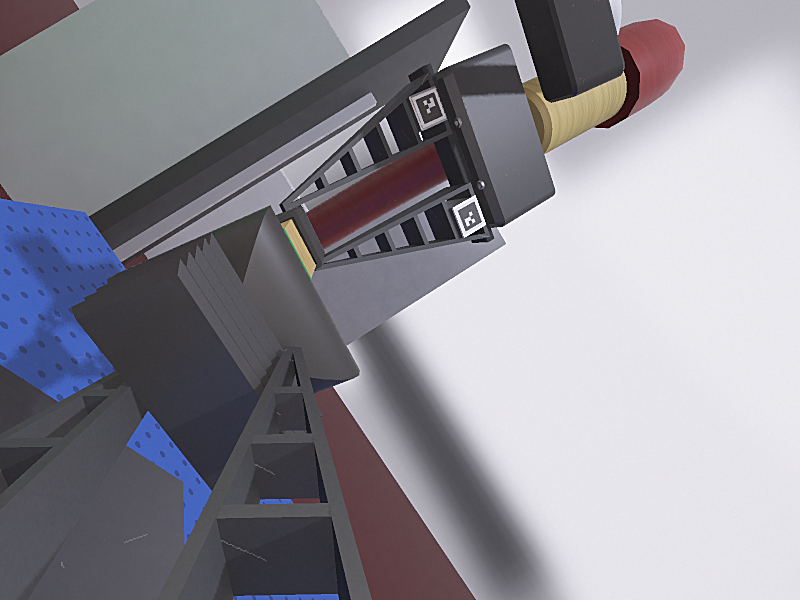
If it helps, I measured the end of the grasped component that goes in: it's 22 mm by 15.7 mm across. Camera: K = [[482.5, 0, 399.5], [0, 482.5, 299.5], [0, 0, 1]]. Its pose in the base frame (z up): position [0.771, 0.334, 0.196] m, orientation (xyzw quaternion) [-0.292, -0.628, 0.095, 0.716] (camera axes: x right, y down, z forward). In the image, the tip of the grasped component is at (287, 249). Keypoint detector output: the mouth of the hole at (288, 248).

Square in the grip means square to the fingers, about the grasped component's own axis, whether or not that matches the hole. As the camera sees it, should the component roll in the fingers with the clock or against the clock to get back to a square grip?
with the clock
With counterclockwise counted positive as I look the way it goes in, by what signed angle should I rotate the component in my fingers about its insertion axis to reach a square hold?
-23°
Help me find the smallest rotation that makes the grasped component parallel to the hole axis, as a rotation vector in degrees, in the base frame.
[0, -8, -4]
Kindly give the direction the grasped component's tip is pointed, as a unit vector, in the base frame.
[-0.97, -0.07, 0.24]
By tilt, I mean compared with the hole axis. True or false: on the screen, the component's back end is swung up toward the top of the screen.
False
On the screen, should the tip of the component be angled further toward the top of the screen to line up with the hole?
No
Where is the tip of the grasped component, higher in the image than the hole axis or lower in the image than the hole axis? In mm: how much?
0.0 mm
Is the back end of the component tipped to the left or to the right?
left
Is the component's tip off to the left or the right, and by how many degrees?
The right, 5°
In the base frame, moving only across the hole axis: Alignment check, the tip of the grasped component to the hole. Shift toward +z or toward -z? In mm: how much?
0.0 mm
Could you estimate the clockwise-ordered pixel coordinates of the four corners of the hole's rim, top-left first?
(258, 232), (293, 216), (317, 263), (283, 278)
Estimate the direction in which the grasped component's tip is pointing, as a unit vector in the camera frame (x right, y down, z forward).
[-0.02, -0.41, 0.91]
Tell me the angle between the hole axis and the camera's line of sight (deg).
12
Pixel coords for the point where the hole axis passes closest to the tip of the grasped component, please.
(287, 249)
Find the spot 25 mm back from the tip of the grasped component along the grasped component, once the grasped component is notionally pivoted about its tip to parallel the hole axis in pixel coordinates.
(279, 261)
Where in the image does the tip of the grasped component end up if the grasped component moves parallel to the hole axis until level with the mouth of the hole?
(288, 248)
